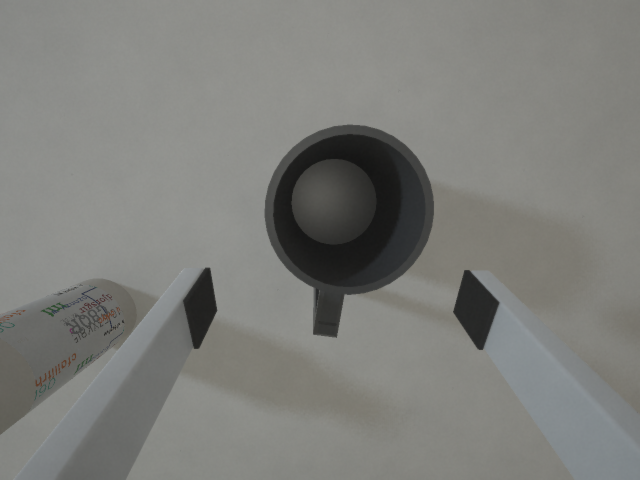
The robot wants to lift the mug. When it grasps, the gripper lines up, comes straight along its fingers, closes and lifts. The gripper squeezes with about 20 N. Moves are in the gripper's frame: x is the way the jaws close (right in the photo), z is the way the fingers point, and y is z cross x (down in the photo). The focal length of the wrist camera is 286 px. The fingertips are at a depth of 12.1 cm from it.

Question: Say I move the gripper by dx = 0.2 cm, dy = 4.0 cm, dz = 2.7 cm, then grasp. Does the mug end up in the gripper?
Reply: Yes

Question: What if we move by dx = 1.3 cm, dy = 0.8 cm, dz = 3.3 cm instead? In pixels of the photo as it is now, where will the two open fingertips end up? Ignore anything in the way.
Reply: (261, 266) and (450, 267)

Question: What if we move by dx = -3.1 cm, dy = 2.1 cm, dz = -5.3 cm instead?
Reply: (53, 459) and (416, 457)
